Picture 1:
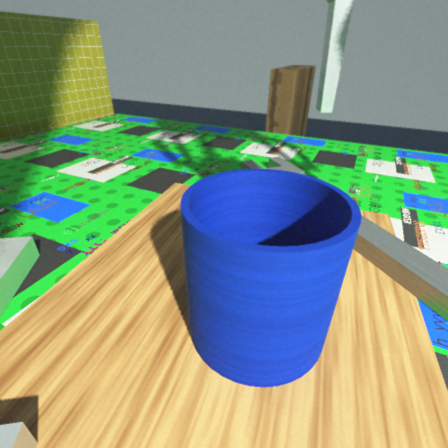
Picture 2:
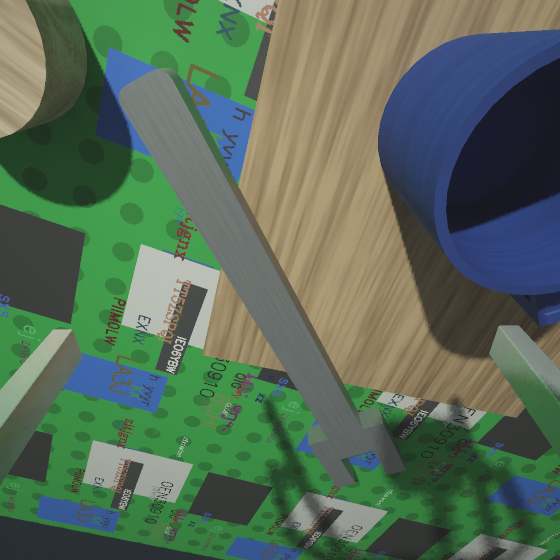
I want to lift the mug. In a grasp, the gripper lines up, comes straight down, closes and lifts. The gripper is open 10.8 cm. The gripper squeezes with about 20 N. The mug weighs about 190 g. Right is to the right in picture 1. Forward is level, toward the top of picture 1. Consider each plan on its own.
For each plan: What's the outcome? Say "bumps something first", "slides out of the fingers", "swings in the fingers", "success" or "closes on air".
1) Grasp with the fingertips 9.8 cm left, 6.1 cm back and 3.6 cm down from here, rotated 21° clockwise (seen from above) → slides out of the fingers
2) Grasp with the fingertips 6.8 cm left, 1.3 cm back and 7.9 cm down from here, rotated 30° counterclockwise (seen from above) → bumps something first
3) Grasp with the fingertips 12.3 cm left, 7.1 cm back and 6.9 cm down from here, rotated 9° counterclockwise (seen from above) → bumps something first
